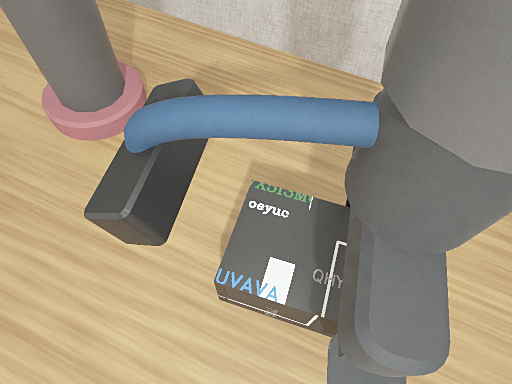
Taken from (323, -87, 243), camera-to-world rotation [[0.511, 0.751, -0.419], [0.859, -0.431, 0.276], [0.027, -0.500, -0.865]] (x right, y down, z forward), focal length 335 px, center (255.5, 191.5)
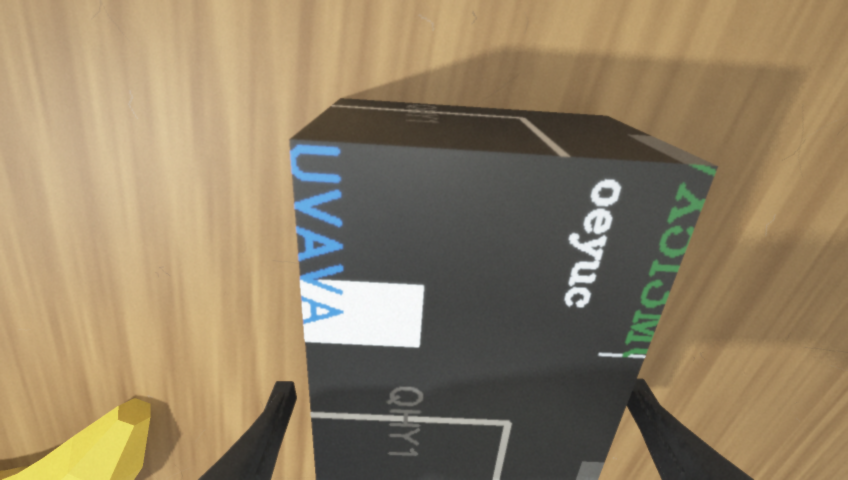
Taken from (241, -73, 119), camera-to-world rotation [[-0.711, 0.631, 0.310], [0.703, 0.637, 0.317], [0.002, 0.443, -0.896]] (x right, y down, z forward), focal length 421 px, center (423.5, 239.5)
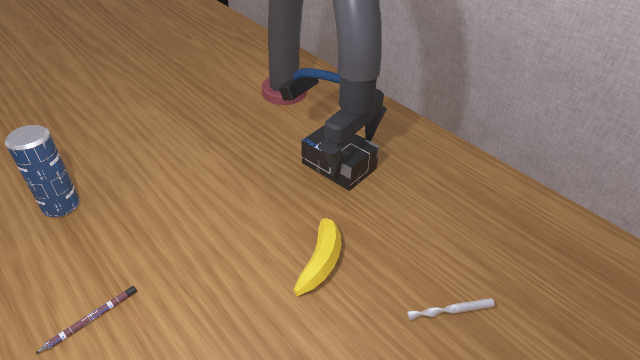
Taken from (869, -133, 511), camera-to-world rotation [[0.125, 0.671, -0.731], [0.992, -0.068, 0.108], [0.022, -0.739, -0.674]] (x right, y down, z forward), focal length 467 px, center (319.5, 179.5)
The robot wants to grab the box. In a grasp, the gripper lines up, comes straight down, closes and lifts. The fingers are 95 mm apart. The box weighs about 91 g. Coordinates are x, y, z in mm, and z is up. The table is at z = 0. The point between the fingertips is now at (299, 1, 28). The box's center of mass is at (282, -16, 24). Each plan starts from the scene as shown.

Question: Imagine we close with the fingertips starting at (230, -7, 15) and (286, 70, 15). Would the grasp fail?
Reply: Yes.

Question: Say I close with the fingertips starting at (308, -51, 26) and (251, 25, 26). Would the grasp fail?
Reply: No.

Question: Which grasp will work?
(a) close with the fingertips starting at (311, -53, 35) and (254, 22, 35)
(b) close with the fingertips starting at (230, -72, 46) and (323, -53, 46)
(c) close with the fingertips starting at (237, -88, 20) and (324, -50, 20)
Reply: (a)
